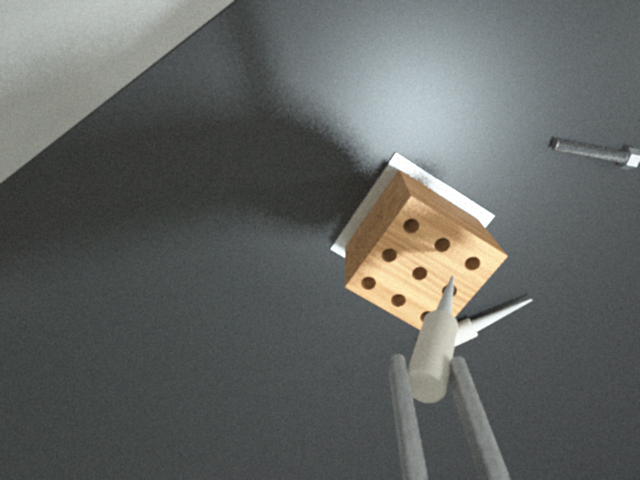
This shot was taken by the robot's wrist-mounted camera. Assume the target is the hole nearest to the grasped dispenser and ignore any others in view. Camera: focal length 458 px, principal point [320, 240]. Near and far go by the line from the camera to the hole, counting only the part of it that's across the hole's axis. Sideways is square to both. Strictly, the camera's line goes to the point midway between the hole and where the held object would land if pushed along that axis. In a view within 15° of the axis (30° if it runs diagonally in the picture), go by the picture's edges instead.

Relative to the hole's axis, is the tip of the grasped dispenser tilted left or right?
Right
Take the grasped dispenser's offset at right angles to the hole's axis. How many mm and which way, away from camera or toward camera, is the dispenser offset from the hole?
5.7 mm away from the camera.
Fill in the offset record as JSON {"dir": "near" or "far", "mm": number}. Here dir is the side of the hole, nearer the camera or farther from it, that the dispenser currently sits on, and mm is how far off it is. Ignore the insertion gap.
{"dir": "far", "mm": 5.7}
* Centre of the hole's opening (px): [442, 245]
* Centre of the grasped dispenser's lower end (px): [452, 277]
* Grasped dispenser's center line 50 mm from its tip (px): [440, 325]
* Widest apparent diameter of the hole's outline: 16 px
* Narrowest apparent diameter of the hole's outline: 14 px
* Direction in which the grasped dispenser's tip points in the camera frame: [0.36, -0.36, 0.86]
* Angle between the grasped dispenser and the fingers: 18°
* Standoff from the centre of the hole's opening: 29.9 mm
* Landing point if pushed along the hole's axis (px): [441, 254]
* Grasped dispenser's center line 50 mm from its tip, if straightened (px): [476, 328]
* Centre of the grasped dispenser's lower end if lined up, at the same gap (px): [453, 266]
